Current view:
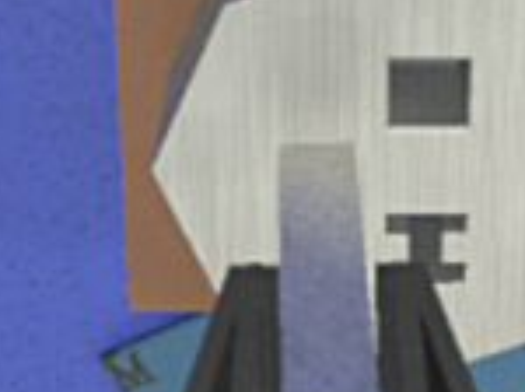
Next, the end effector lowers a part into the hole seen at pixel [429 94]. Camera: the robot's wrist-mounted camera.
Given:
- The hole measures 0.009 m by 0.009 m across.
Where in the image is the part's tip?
(316, 174)

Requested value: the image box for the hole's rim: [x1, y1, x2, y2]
[388, 59, 470, 129]

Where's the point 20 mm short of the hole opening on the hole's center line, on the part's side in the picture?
(443, 206)

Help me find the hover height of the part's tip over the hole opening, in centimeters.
0.97 cm

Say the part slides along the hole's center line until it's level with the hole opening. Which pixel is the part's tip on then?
(316, 123)

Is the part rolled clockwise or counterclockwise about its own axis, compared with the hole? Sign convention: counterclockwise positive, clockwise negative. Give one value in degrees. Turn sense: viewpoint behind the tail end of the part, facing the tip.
1

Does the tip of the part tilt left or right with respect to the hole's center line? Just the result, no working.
left

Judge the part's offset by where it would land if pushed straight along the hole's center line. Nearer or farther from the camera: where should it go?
nearer

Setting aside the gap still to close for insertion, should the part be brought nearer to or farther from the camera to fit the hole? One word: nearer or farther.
nearer

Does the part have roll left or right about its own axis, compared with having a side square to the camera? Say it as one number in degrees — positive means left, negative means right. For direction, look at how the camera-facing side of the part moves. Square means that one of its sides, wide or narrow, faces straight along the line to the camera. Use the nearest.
-2
